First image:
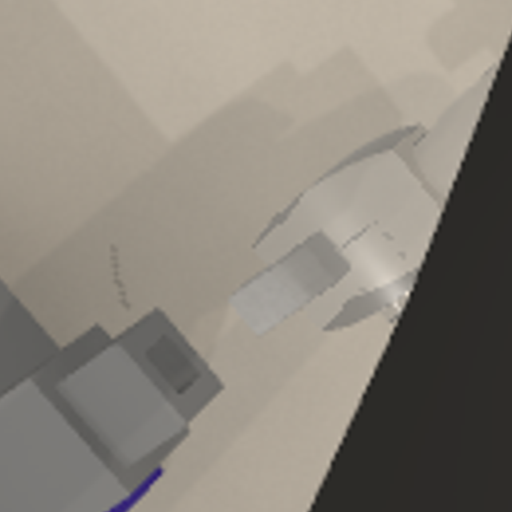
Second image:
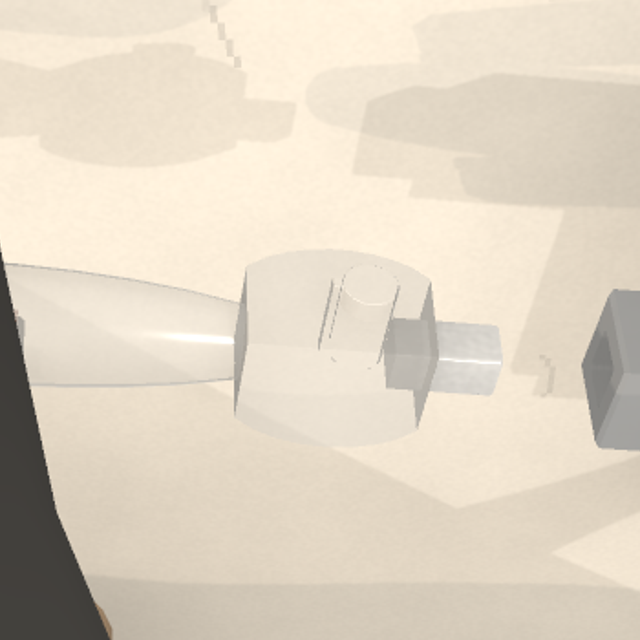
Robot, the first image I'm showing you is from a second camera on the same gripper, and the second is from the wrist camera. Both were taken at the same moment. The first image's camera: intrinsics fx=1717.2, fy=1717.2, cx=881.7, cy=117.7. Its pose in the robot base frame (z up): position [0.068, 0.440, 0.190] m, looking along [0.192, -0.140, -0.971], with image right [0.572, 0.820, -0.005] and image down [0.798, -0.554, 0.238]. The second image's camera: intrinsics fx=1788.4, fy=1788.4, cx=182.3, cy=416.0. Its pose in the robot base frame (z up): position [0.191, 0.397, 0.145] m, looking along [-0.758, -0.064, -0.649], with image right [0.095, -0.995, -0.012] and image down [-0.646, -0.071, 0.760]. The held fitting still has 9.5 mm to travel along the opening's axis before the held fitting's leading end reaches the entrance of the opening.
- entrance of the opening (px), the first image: x=173, y=364
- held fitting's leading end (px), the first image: x=251, y=310
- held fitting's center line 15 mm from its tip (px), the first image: x=377, y=222
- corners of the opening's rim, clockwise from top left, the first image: x=143, y=353, x=166, y=333, x=201, y=375, x=179, y=396
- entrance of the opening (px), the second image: x=601, y=368
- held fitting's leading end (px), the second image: x=495, y=360
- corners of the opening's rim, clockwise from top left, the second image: x=605, y=327, x=614, y=370, x=597, y=409, x=590, y=366
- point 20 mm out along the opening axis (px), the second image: x=376, y=351
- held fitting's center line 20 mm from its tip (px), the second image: x=267, y=344
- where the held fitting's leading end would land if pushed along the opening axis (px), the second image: x=601, y=368
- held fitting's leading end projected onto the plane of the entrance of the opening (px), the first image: x=173, y=364

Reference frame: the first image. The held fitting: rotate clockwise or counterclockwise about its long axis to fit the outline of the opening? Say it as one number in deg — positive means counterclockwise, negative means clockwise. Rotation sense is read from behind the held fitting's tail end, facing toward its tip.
0

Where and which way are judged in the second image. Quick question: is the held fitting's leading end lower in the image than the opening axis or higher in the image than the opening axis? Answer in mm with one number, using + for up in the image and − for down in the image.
0
